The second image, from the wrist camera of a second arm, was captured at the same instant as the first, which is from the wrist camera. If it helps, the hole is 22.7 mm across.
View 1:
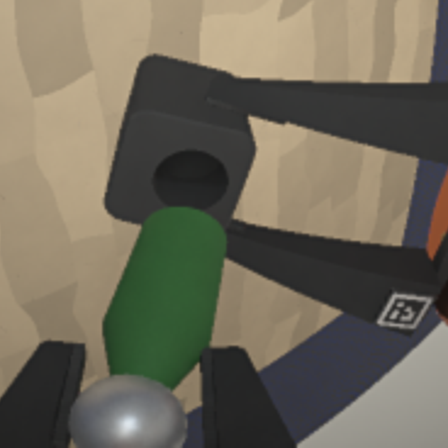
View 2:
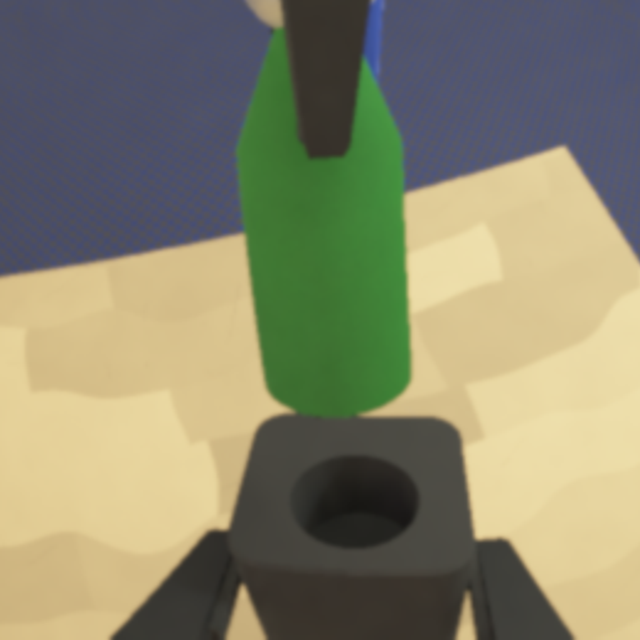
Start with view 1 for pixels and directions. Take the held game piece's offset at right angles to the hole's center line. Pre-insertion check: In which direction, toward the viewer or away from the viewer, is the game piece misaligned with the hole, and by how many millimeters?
Away from the viewer, 0.8 mm

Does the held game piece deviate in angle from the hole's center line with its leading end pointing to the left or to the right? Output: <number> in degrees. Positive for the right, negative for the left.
+9.1

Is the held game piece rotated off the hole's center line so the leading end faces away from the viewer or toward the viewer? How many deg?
0.2 degrees toward

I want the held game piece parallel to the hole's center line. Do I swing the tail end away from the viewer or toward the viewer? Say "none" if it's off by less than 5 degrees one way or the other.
none
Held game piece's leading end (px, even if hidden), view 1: (183, 239)
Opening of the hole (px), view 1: (190, 181)
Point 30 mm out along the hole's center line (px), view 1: (192, 239)
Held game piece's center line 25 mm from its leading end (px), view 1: (165, 302)
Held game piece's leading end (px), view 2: (338, 377)
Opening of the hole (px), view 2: (354, 499)
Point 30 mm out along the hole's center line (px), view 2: (347, 382)
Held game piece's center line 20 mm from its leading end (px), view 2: (327, 258)
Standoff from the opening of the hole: 29.2 mm
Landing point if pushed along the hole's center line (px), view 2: (346, 490)
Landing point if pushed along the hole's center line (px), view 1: (182, 184)

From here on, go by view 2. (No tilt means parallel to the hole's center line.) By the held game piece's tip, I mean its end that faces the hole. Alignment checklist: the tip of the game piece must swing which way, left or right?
left
